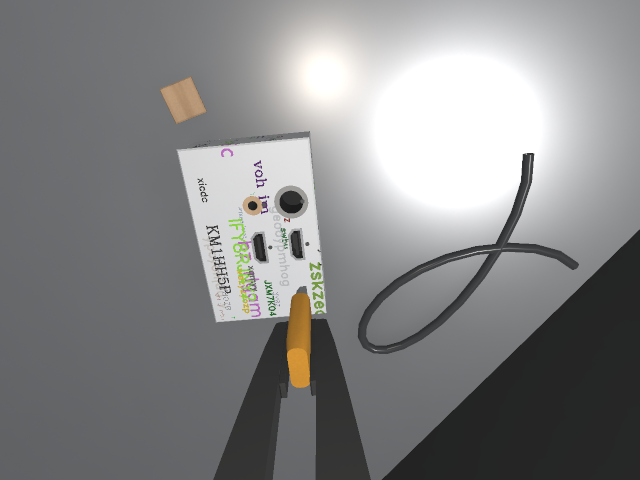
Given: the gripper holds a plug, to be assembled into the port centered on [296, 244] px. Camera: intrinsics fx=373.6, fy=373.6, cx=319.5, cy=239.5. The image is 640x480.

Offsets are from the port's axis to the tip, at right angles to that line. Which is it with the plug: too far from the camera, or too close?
Too far from the camera, 14.1 mm.

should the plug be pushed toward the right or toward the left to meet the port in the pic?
toward the left

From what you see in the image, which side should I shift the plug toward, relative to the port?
The left

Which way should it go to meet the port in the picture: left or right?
Left
